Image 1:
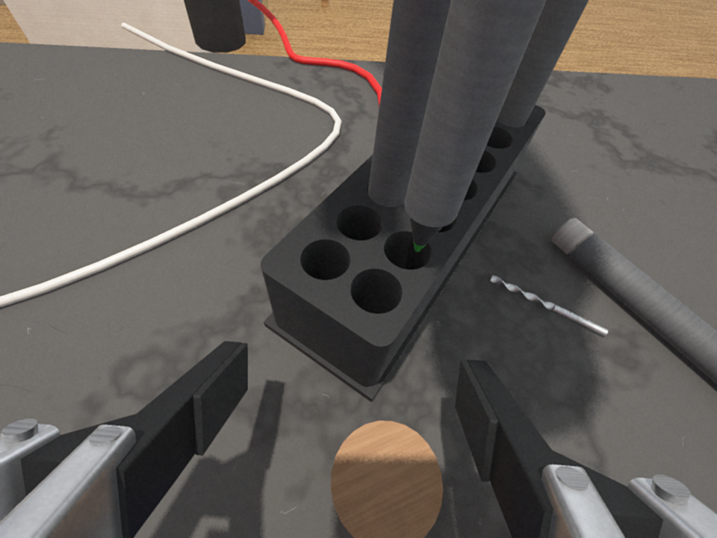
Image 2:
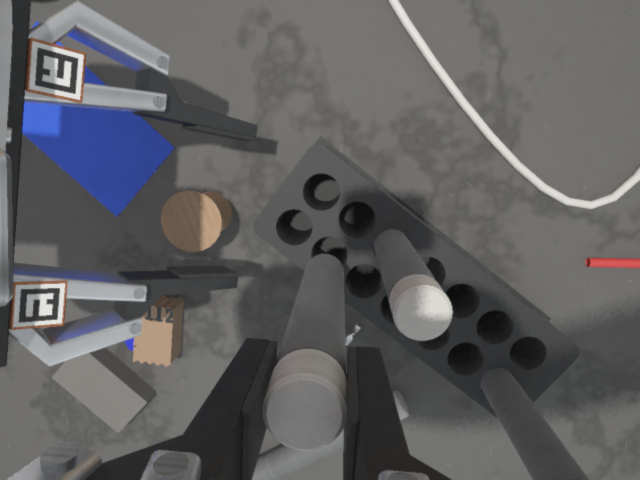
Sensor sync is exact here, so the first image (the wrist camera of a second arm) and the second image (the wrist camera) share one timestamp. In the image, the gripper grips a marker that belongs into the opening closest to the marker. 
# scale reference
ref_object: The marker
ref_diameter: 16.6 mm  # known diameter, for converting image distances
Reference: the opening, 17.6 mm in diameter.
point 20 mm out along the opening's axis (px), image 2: (327, 264)
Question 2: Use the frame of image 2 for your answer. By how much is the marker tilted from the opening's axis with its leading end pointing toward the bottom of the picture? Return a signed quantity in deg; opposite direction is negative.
1
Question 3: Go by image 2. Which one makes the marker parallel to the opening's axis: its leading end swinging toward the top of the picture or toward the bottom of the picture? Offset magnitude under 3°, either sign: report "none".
none
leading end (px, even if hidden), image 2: (326, 261)
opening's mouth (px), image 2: (329, 254)
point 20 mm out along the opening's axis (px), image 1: (419, 212)
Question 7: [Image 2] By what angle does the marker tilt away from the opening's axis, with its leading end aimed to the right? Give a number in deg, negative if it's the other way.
-1
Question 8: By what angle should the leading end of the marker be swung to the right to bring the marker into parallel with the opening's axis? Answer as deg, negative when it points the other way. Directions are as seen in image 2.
1
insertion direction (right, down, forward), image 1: [-0.08, 0.56, 0.83]
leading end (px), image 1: (417, 250)
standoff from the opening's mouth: 2 mm
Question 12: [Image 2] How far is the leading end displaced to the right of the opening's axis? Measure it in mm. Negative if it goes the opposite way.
-1
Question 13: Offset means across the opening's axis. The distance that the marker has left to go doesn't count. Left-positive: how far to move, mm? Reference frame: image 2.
-1 mm
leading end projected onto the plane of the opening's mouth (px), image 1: (416, 253)
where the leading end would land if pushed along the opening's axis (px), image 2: (326, 260)
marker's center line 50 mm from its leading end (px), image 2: (321, 291)
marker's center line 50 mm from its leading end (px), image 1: (457, 125)
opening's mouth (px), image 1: (407, 249)
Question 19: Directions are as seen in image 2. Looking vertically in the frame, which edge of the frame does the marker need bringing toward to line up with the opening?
The top edge
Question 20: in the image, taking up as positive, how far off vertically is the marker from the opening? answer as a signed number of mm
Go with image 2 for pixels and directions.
-3 mm
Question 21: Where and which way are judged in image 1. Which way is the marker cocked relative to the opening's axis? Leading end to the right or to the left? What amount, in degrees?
right, 1°
